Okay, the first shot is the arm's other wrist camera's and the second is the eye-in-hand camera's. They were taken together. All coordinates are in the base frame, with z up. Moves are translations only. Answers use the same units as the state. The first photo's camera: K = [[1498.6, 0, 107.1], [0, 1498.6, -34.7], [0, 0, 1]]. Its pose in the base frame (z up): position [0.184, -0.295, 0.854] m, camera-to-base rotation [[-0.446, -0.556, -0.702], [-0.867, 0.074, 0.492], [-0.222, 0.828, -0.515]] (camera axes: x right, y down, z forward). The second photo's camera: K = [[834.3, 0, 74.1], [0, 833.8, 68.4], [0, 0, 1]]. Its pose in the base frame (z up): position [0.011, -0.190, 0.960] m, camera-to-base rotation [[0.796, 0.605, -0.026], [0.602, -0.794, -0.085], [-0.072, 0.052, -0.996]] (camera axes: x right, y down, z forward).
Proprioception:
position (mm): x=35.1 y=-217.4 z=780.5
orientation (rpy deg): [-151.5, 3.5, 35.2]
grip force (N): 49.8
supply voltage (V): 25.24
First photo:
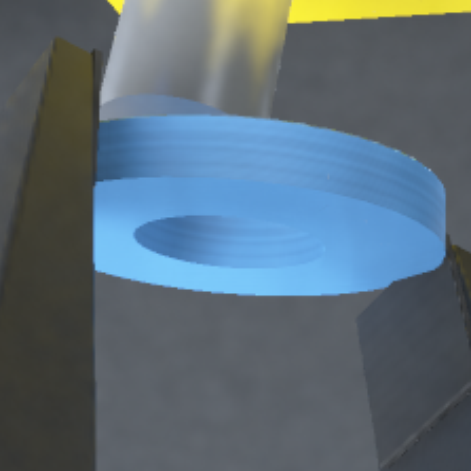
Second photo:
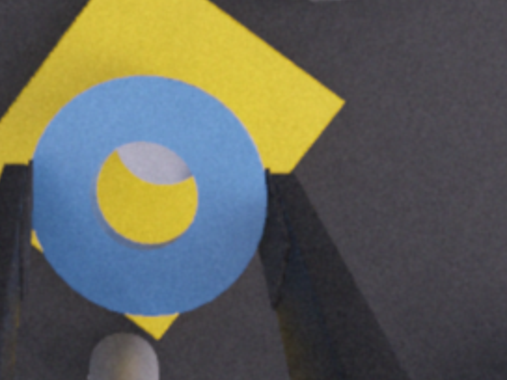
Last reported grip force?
49.8 N
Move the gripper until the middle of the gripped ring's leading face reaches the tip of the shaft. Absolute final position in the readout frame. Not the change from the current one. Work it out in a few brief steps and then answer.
Now at x=35.1 y=-217.4 z=780.5
Move by x=-3.6 y=11.0 z=-8.8
x: 35.1 - 3.6 = 31.5
y: -217.4 + 11.0 = -206.4
z: 780.5 - 8.8 = 771.7
Answer: x=31.5 y=-206.4 z=771.7
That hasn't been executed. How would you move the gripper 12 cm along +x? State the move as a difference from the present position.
x=120.0 y=0.0 z=0.0
